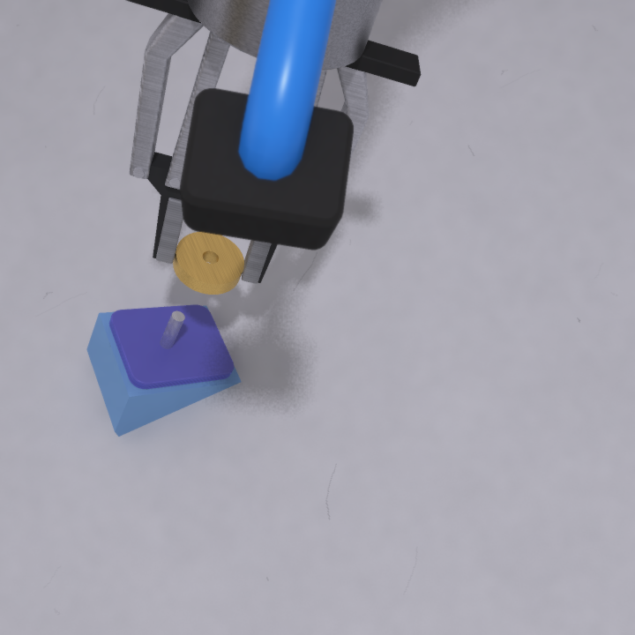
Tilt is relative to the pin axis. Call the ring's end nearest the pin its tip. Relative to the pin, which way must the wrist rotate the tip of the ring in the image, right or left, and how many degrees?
Left, 3 degrees

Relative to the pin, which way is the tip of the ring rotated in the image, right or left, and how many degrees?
Right, 3 degrees

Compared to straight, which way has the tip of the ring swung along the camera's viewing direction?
Away from the camera

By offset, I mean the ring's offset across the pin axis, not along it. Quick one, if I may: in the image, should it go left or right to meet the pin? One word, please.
left

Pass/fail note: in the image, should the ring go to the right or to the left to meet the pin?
To the left

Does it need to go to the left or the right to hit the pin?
left
